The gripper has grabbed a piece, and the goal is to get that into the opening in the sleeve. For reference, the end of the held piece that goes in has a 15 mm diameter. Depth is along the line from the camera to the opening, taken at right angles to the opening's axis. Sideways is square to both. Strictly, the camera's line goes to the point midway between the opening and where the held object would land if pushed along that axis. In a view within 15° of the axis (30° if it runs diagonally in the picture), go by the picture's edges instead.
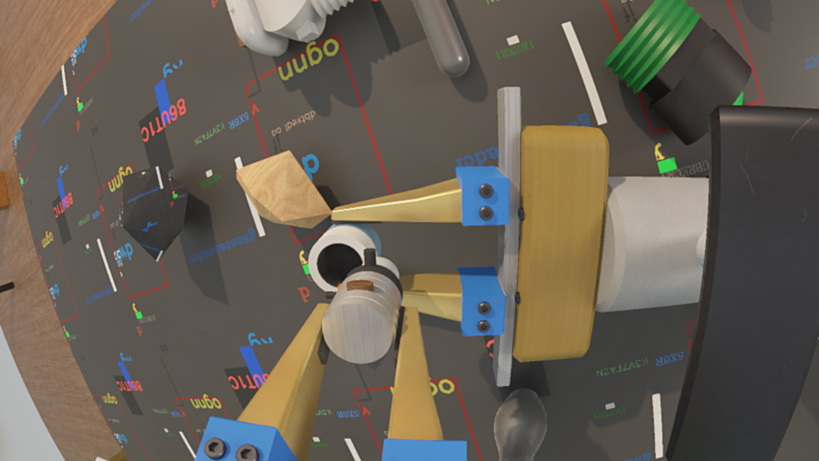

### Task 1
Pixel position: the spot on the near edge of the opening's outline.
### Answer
(349, 247)

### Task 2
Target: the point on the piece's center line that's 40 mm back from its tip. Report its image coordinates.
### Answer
(359, 328)

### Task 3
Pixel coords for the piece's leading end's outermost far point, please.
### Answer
(371, 290)

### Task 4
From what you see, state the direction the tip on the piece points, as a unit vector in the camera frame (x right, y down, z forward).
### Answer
[0.09, -0.28, 0.96]

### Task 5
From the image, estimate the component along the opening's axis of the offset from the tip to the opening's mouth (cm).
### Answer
0.02 cm

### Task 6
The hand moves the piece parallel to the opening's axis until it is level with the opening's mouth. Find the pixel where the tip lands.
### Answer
(379, 275)

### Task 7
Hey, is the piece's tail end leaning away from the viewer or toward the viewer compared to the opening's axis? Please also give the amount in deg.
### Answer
0°

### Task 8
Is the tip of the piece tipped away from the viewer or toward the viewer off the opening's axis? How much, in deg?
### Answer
0°
